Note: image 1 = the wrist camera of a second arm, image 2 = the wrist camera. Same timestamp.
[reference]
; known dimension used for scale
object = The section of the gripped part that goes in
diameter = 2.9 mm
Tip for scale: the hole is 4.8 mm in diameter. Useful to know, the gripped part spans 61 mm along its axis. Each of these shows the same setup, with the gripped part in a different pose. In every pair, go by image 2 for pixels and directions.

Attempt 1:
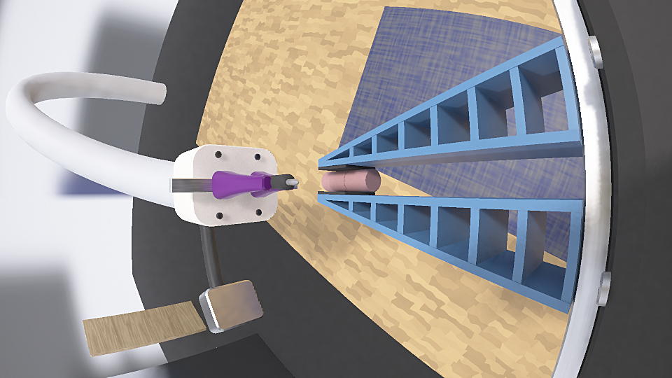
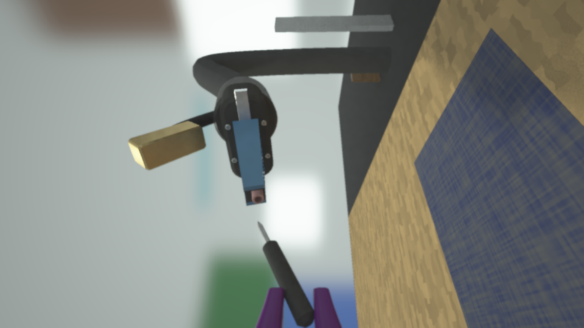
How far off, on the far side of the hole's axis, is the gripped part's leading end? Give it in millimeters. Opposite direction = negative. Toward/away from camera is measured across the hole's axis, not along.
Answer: 0

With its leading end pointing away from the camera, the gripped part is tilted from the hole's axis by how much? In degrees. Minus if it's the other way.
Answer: -1

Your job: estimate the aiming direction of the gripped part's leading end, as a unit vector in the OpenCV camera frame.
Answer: [-0.44, -0.47, 0.77]

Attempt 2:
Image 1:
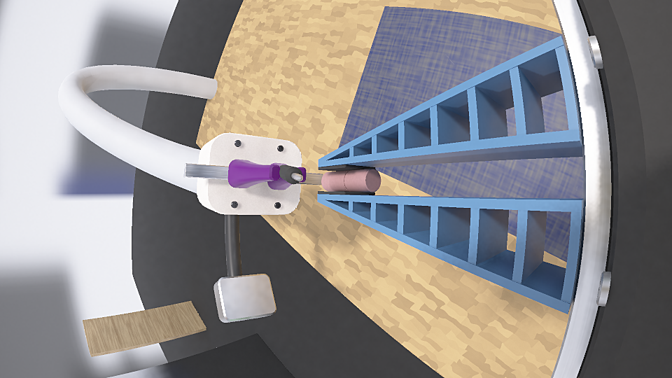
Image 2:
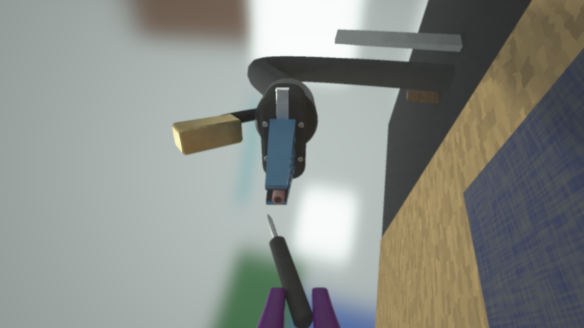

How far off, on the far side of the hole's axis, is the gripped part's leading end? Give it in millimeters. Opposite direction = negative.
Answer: 2

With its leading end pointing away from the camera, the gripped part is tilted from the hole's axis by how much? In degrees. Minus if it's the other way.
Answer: -4

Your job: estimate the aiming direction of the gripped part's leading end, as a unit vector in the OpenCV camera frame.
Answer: [-0.33, -0.55, 0.77]

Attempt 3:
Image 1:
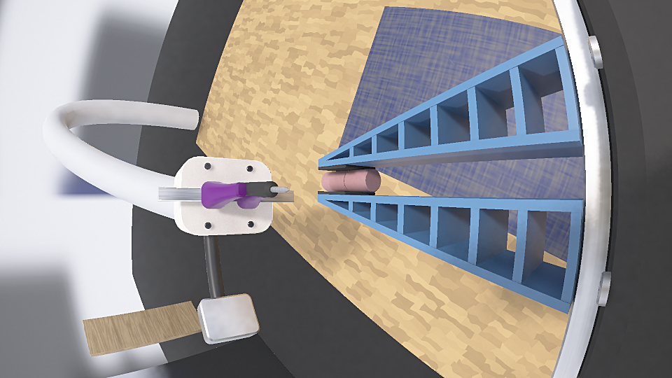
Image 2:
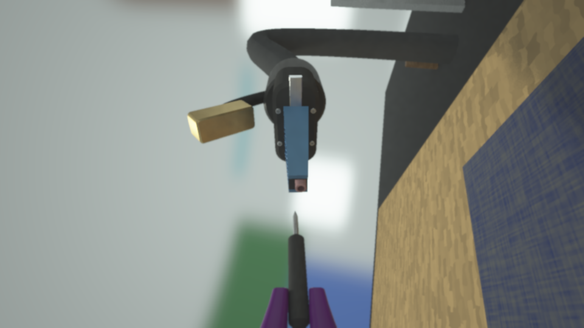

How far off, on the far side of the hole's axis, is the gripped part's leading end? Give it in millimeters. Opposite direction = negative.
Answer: -4

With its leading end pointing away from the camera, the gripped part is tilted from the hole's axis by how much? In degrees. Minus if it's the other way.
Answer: 0

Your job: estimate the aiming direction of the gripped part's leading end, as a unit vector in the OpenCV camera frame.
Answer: [-0.04, -0.58, 0.81]

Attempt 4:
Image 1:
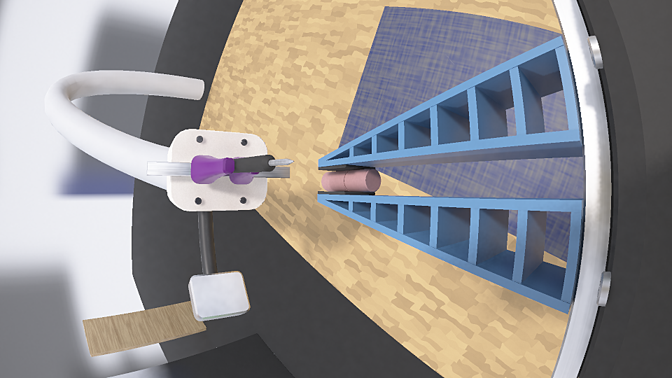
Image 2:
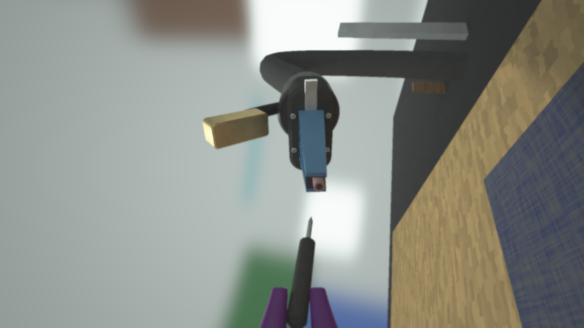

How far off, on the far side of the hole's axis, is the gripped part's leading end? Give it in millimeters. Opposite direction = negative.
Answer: 8

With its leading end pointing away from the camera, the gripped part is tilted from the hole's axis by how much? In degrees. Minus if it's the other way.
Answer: -1

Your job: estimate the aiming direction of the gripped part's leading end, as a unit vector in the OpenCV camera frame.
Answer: [0.14, -0.51, 0.85]

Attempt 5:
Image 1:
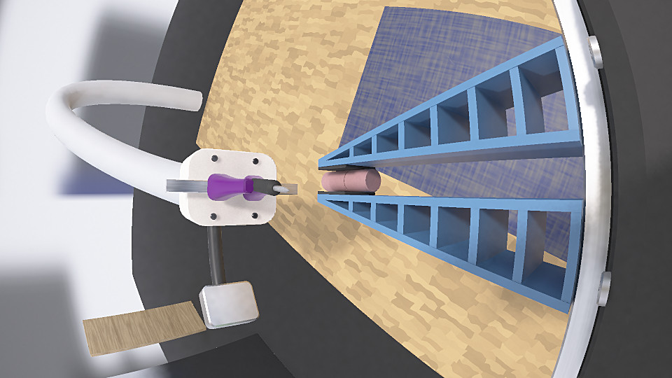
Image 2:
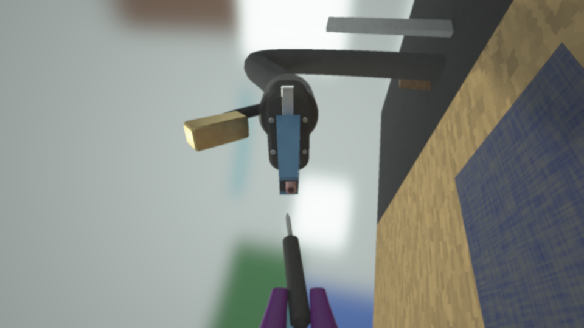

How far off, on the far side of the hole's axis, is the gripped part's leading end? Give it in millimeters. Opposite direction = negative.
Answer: -4

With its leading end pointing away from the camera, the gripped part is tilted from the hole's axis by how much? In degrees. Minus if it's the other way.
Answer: -3

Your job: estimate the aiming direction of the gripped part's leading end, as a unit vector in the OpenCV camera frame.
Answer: [-0.13, -0.56, 0.82]
